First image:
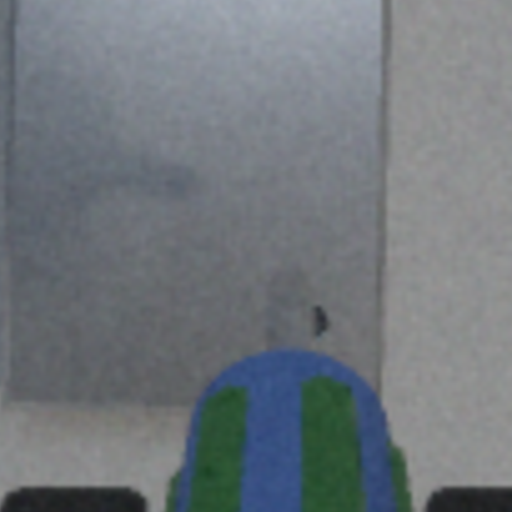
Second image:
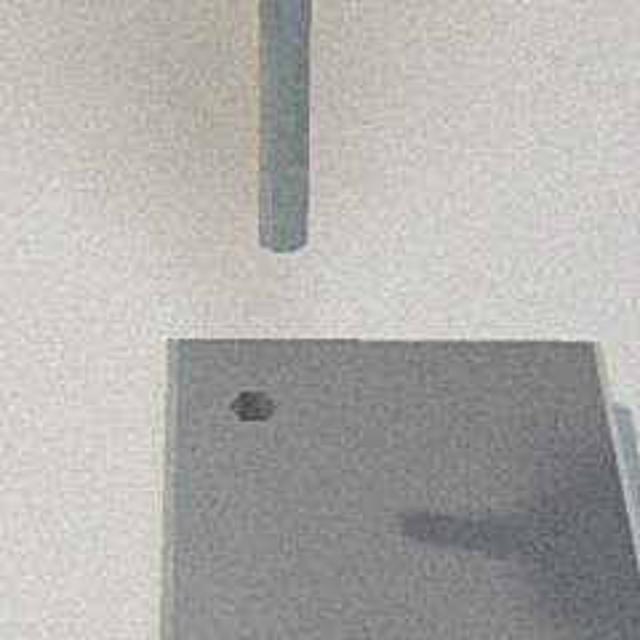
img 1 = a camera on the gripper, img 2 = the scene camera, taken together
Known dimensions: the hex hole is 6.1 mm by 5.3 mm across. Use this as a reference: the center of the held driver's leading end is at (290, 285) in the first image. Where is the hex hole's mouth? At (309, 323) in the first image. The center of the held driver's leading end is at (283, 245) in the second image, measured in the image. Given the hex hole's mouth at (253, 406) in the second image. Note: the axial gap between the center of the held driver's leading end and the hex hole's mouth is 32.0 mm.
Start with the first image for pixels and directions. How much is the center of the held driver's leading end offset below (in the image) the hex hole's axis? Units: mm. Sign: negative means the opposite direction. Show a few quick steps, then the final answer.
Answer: Tip at (290, 285), hex hole at (309, 323)
Gap along the axis ≈ 32.0 mm
Pushed straight in, it lands at (293, 271)
Its miss has a component of 51.4 px toward the top of the picture
Scale that way ≈ 6.89 px/mm
Offset = 51.4 / 6.89 = 7.5 mm
=> -7.5
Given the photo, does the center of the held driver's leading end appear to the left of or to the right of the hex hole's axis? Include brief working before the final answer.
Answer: Tip at (290, 285), hex hole at (309, 323)
Gap along the axis ≈ 32.0 mm
Pushed straight in, it lands at (293, 271)
Its miss has a component of 15.9 px to the left
Scale that way ≈ 6.9 px/mm
Offset = 15.9 / 6.9 = 2.3 mm
=> Left
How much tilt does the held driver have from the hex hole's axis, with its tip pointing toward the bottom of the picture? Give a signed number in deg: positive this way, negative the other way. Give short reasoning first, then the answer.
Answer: Tip at (290, 285)
50 mm back along its center line: (288, 487)
If it were straight, that would be at (283, 320)
The difference has a component of 170.6 px toward the bottom of the picture
At about 11.48 px/mm, that's 170.6 / 11.48 = 14.9 mm
Its tail end leans asin(14.9 / 50) = 17° that way, so its tip points toward the top of the picture
=> -17
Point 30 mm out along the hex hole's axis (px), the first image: (309, 344)
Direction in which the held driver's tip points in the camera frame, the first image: [-0.01, -0.31, 0.95]
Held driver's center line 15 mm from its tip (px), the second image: (284, 116)
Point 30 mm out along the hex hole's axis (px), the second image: (259, 217)
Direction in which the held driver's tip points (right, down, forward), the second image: [0.01, 0.91, 0.41]
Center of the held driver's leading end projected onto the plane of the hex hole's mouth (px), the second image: (275, 449)
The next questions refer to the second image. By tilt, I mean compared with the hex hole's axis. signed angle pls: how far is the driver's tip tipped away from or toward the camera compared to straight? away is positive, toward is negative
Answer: -17°
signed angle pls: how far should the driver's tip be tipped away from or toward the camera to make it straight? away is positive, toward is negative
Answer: +17°
